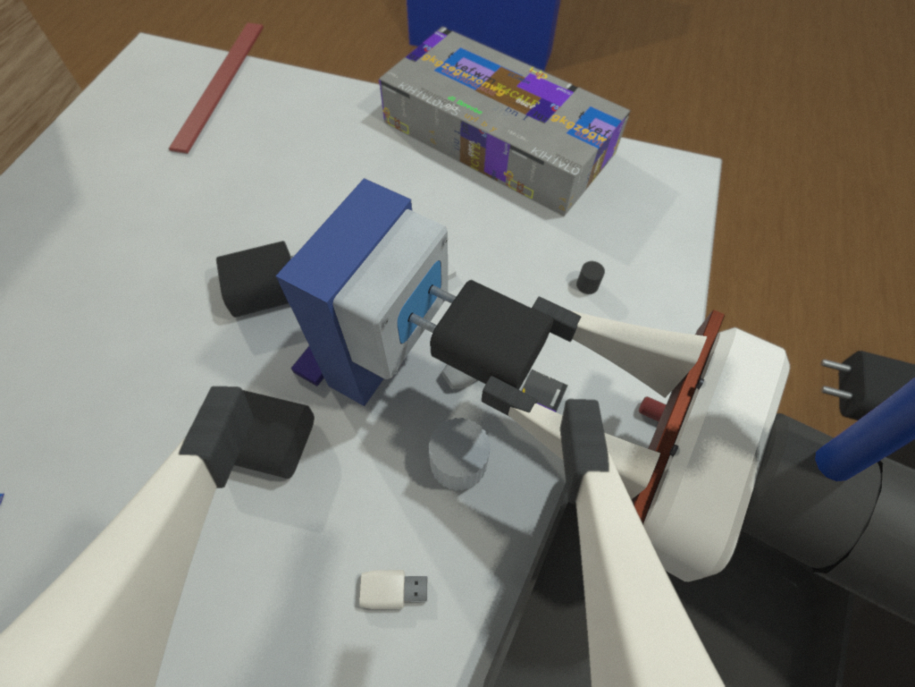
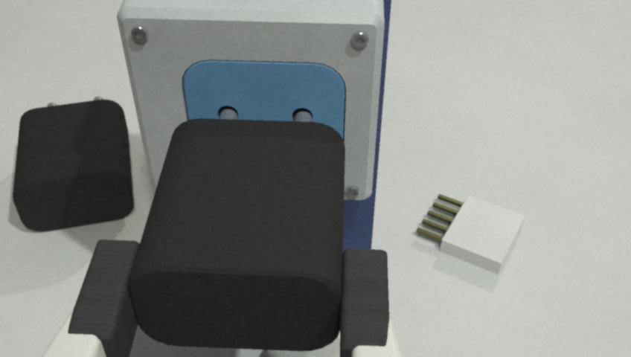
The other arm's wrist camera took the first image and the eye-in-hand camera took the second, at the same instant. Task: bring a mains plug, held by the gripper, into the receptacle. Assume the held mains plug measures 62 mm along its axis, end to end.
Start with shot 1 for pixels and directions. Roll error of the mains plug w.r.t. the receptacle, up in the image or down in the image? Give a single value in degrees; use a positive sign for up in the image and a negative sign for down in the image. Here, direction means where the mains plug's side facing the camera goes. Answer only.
0
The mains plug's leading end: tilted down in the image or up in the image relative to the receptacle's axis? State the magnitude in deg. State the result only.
0 degrees
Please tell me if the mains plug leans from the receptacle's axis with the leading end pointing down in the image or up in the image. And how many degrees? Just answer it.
0 degrees
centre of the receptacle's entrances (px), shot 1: (420, 303)
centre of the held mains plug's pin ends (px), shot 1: (421, 302)
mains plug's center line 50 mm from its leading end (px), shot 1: (511, 347)
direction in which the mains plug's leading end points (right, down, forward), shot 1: [-0.87, -0.44, 0.23]
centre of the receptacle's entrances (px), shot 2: (265, 115)
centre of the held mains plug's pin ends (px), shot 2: (266, 115)
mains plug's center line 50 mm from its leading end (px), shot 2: (243, 266)
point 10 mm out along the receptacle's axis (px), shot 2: (261, 140)
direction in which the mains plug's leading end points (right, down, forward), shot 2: [0.05, -0.68, 0.73]
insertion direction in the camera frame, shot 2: [0.05, -0.68, 0.73]
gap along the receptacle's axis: 0 mm
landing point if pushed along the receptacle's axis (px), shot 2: (266, 115)
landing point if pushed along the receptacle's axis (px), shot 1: (421, 302)
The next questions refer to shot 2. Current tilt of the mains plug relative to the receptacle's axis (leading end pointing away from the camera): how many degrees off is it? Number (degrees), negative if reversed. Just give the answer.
0
